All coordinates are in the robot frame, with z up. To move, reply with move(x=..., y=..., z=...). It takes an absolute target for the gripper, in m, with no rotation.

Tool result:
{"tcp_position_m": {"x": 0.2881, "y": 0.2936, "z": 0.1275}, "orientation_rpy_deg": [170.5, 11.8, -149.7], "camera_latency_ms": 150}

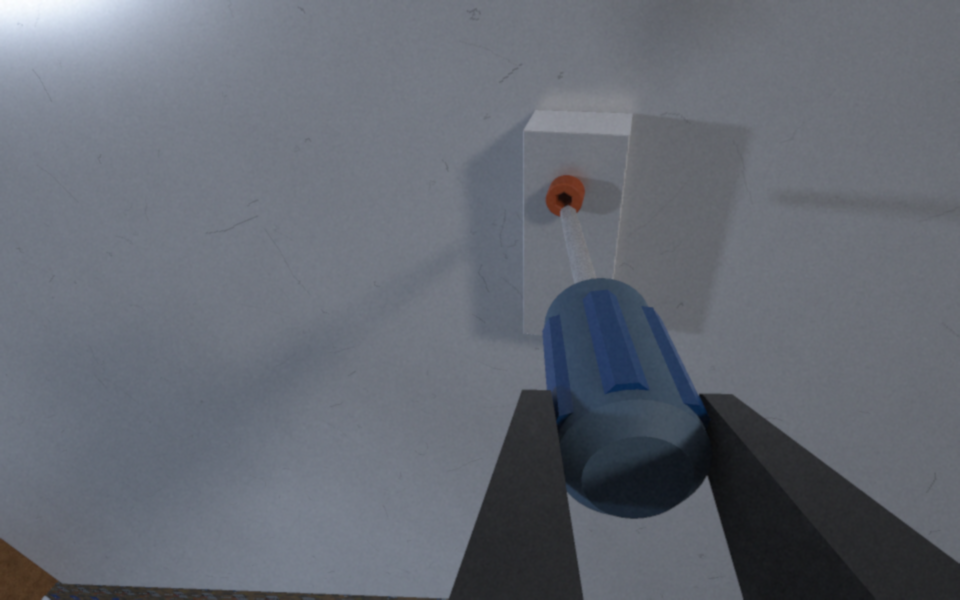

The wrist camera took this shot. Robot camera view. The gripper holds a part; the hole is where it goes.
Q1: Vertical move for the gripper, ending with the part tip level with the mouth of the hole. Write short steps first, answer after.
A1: Now at {"x": 0.2881, "y": 0.2936, "z": 0.1275}
Move by {"x": 0.0000, "y": 0.0000, "z": -0.0080}
x: 0.2881 + 0.0000 = 0.2881
y: 0.2936 + 0.0000 = 0.2936
z: 0.1275 - 0.0080 = 0.1195
Answer: move(x=0.2881, y=0.2936, z=0.1195)
